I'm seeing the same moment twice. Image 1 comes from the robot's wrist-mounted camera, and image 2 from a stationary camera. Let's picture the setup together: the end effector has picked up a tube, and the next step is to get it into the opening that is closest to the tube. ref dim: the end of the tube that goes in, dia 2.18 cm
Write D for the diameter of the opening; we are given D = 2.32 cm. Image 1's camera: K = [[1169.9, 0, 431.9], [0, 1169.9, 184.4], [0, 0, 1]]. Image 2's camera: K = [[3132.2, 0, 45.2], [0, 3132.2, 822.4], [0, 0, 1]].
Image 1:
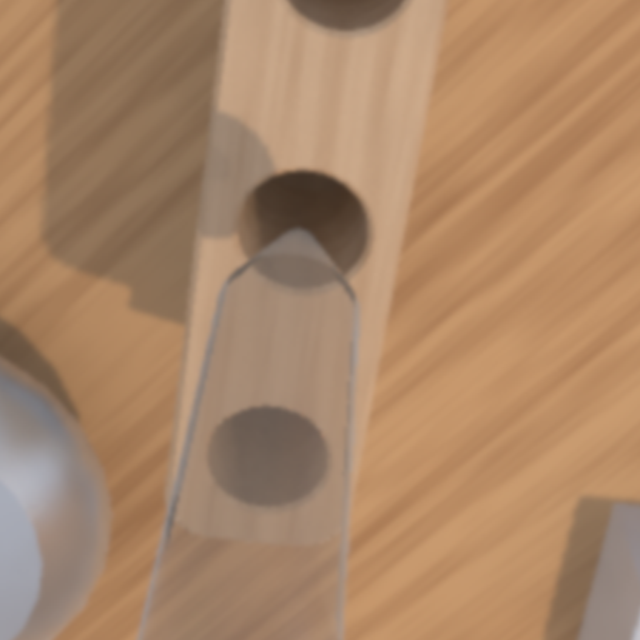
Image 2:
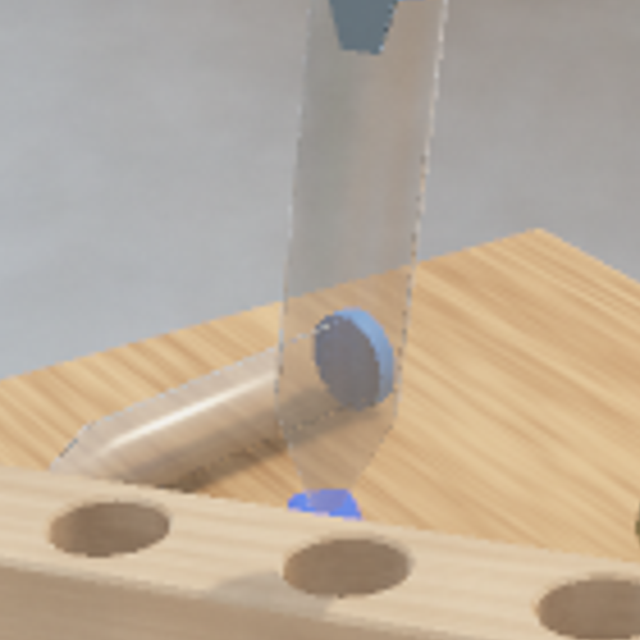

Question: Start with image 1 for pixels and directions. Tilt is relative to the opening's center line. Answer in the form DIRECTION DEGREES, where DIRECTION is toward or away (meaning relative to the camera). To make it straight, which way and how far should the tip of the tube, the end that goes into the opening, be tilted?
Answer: away 8
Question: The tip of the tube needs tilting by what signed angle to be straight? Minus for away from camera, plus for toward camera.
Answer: -8°
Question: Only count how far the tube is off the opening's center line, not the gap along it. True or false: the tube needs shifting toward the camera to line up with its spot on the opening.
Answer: False
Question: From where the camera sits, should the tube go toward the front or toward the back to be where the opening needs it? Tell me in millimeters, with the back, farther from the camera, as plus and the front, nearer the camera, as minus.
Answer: +3.4 mm
